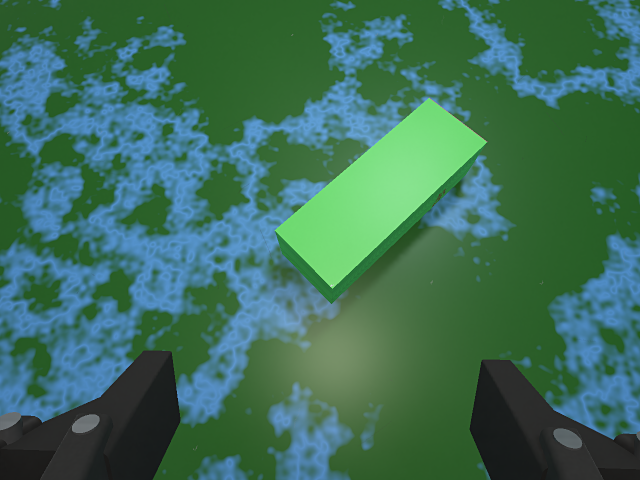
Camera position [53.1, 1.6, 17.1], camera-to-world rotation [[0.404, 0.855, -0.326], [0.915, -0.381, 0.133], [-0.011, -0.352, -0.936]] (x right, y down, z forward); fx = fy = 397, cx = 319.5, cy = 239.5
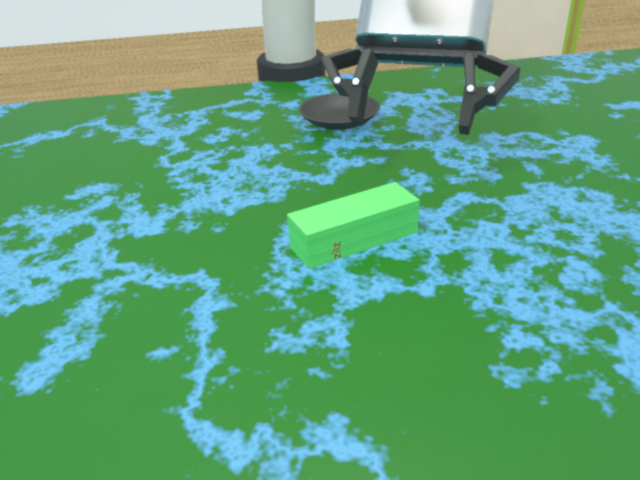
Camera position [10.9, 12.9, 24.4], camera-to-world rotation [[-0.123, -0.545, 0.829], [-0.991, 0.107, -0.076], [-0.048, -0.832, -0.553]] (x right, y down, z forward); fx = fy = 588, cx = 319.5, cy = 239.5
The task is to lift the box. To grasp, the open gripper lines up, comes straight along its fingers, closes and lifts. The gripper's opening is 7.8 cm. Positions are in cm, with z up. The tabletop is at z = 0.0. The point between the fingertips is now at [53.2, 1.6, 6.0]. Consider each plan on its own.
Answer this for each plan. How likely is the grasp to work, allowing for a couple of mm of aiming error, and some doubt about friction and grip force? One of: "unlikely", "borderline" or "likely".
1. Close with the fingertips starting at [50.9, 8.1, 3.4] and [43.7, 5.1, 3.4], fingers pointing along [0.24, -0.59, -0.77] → likely
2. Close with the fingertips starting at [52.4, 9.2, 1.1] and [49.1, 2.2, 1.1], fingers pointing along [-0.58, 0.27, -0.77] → unlikely
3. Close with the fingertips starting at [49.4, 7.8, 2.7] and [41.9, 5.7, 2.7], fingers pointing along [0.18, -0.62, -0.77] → likely
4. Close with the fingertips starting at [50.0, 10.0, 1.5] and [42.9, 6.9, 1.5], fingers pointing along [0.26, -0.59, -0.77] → likely
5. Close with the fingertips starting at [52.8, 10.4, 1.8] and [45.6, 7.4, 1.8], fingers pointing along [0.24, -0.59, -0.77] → unlikely
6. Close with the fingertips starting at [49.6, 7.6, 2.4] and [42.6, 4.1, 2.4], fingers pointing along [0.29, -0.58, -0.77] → likely
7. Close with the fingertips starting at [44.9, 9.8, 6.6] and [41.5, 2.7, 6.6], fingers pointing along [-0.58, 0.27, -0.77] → unlikely
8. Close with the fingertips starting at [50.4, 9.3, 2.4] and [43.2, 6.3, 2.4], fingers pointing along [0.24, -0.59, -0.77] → likely
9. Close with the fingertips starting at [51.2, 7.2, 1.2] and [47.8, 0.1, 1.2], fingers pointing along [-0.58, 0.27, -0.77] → unlikely
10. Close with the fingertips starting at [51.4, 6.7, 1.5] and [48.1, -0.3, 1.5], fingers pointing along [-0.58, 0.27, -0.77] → unlikely
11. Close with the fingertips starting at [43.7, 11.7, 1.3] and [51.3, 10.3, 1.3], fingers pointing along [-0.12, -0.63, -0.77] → borderline
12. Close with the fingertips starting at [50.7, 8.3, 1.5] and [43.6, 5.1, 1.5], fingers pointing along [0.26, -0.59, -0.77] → likely
